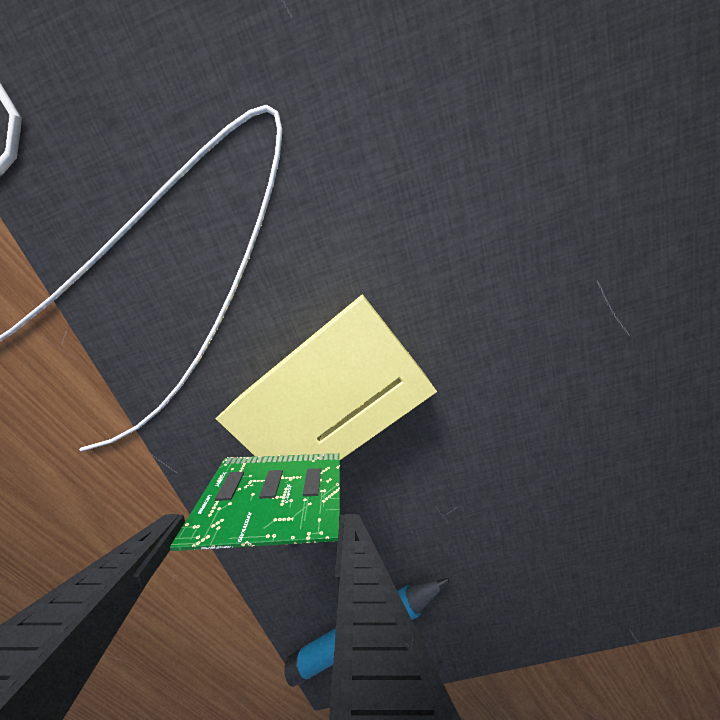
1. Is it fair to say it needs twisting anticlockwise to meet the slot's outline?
Yes
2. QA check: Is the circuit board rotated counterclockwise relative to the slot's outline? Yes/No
No
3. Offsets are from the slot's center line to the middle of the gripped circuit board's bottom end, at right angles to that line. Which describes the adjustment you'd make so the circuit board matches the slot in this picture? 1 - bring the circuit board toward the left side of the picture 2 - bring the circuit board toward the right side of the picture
2
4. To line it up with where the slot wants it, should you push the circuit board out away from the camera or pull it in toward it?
Pull in
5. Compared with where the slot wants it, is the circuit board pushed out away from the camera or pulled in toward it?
Pushed out
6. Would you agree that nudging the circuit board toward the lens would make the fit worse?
No
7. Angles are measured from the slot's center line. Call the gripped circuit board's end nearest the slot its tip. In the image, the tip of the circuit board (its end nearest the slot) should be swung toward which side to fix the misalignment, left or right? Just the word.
right
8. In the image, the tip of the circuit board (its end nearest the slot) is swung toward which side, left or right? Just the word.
left
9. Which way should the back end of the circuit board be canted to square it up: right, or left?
It should be canted left.
